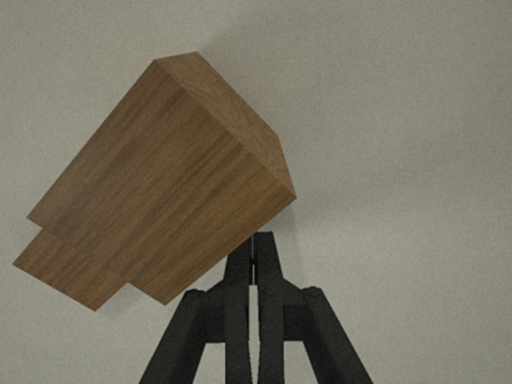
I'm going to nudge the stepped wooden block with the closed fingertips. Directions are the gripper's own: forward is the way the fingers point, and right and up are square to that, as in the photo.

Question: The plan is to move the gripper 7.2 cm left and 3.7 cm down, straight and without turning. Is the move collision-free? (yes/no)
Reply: yes

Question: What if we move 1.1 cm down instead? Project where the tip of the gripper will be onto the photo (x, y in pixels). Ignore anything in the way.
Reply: (253, 264)
